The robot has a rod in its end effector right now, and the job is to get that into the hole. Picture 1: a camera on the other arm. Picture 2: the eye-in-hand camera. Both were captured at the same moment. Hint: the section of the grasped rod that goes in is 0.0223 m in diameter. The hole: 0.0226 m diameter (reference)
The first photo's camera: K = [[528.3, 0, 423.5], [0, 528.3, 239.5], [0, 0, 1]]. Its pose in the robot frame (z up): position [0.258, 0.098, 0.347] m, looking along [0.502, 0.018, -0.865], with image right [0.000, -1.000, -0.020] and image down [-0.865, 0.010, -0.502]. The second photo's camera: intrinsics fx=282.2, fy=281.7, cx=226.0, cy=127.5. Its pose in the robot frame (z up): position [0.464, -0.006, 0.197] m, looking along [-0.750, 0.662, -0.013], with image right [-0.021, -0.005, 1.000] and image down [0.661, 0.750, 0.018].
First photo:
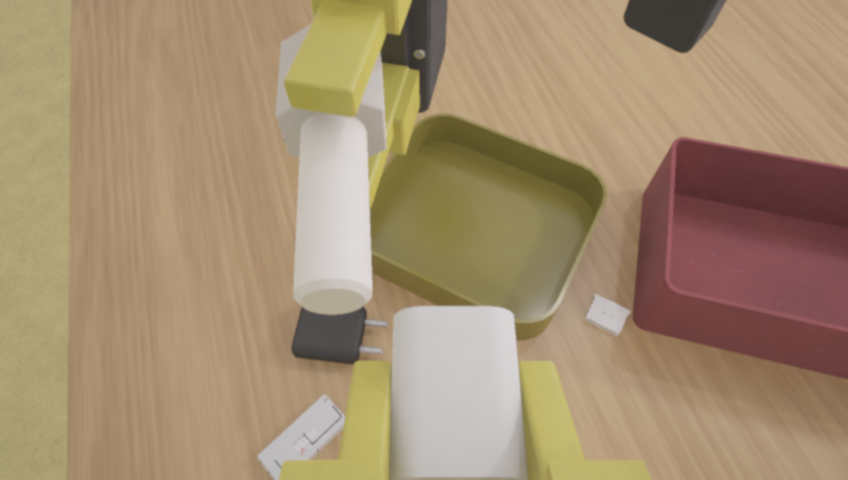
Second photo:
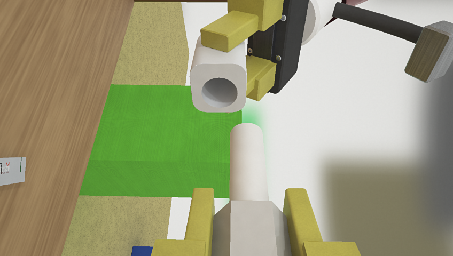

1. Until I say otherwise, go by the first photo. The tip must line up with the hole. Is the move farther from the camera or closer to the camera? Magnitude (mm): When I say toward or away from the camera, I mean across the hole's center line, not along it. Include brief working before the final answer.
The first photo: tip at [333, 302], hole at [443, 327]
The second photo: tip at [246, 132], hole at [219, 93]
Let g be the gap along the axis, d the offset away from the first photo's camera, and s the offset to the right in the first photo
s ≈ -33.0 mm
In the first photo it looks 7.5 mm out along the axis: 0.94 g - 0.35 d - 0.04 s = 7.5
In the second photo it looks 20.3 mm across the axis (right is positive): -0.99 d - 0.15 s = 20.3
Solving: g = 0.8 mm, d = -15.5 mm
Answer: farther, 15.5 mm
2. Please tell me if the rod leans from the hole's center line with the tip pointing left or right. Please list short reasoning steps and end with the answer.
Tip at [333, 302]
50 mm back along its center line: [333, 163]
If it were straight, that would be at [346, 162]
The difference has a component of 12.3 px left
At about 3.03 px/mm, that's 12.3 / 3.03 = 4.1 mm
Its rear end leans asin(4.1 / 50) = 5° that way, so its tip points right
Answer: right
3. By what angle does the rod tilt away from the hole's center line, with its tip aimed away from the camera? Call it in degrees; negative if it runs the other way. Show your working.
Tip at [333, 302]
50 mm back along its center line: [333, 163]
If it were straight, that would be at [346, 162]
The difference has a component of 0.6 px farther from the camera
At about 1.89 px/mm, that's 0.6 / 1.89 = 0.3 mm
Its rear end leans asin(0.3 / 50) = 0° that way
Answer: 0
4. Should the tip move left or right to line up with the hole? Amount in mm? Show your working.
Tip at [333, 302], hole at [443, 327]
Gap along the axis ≈ 0.9 mm
Pushed straight in, it lands at [332, 304]
Its miss has a component of 110.8 px left
Scale that way ≈ 3.35 px/mm
Offset = 110.8 / 3.35 = 33.1 mm
Answer: right, 33.1 mm
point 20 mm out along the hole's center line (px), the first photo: [442, 270]
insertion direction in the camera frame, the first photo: [0.00, 0.87, -0.50]
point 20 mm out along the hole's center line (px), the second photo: [218, 113]
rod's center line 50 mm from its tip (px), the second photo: [248, 195]
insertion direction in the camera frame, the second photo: [0.02, -0.66, 0.75]
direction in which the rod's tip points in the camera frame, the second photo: [0.02, -0.72, 0.69]
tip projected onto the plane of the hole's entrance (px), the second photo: [246, 131]
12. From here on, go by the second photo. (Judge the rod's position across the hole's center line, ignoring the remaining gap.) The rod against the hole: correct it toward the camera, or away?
toward the camera
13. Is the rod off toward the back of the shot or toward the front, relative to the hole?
Toward the back
